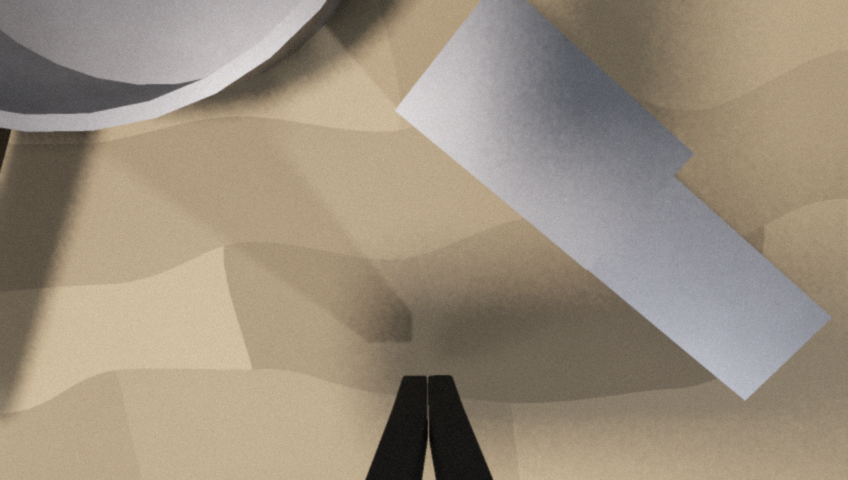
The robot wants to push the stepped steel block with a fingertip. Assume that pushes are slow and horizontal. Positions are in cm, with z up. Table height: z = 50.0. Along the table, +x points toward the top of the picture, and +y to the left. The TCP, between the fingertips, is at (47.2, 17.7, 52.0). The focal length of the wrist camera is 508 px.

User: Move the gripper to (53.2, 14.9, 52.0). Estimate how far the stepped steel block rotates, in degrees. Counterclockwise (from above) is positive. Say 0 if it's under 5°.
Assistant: -13
